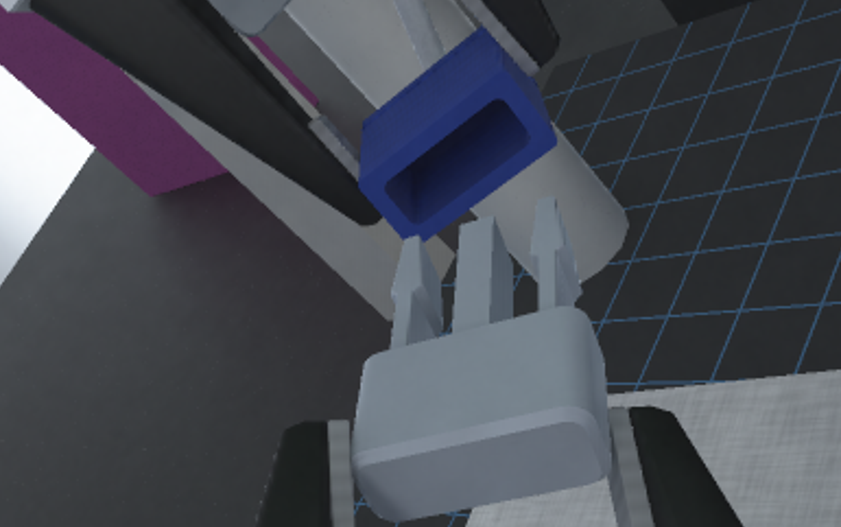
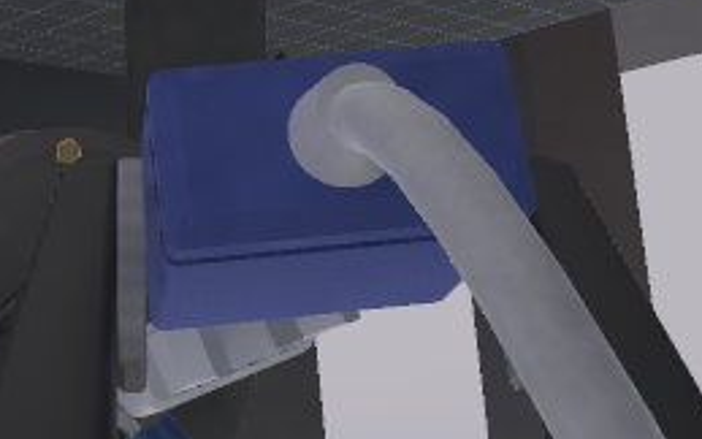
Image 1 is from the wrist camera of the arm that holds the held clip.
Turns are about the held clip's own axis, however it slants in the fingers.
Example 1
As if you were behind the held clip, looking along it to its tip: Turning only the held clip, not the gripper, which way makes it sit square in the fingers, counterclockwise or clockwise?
clockwise

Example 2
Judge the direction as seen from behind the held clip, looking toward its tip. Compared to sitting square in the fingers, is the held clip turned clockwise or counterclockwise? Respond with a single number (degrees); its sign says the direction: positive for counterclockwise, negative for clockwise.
+22

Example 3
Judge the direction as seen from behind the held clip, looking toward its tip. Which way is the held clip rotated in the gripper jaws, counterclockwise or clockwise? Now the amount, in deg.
counterclockwise, 22 degrees
